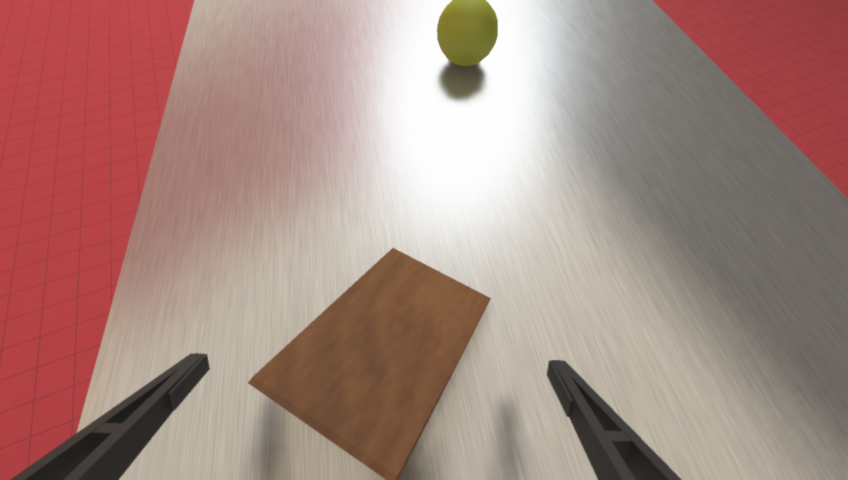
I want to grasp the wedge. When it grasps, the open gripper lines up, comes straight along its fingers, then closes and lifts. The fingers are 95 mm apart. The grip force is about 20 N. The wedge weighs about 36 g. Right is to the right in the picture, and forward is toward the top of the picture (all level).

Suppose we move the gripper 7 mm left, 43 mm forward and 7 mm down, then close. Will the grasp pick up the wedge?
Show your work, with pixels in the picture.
Open fingertips: (236, 243) and (502, 249)
Their height above the table: 25 mm
Way in: clear.
Between the pads: nothing. They close 11 mm to the side of it.
Answer: No

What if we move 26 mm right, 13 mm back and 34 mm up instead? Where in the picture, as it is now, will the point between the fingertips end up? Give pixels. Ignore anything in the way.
(499, 392)

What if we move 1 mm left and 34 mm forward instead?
(384, 257)

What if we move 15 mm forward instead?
(382, 314)

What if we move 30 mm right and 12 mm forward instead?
(481, 324)

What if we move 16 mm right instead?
(435, 364)

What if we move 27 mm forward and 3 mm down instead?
(386, 282)

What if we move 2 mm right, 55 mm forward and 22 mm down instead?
(397, 238)
